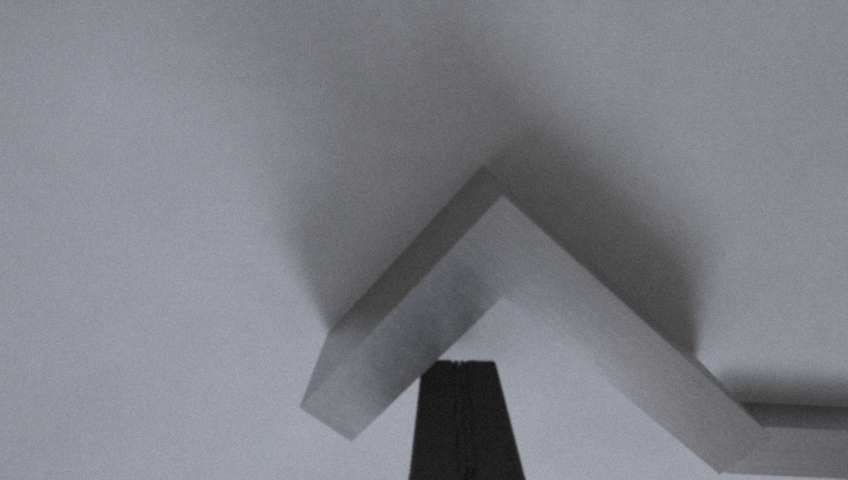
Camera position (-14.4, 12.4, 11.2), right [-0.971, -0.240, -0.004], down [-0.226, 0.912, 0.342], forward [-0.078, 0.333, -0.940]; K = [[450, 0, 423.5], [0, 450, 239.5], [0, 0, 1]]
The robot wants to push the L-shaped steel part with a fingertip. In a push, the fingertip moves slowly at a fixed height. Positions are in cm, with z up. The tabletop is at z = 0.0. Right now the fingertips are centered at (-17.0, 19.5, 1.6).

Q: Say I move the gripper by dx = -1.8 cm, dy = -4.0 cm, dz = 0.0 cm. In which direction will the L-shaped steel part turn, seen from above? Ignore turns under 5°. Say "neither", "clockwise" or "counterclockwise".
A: neither

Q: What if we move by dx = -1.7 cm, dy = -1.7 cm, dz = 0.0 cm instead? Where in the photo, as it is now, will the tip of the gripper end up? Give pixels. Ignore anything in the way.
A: (541, 346)

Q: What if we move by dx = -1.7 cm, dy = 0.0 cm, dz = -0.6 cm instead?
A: (515, 385)
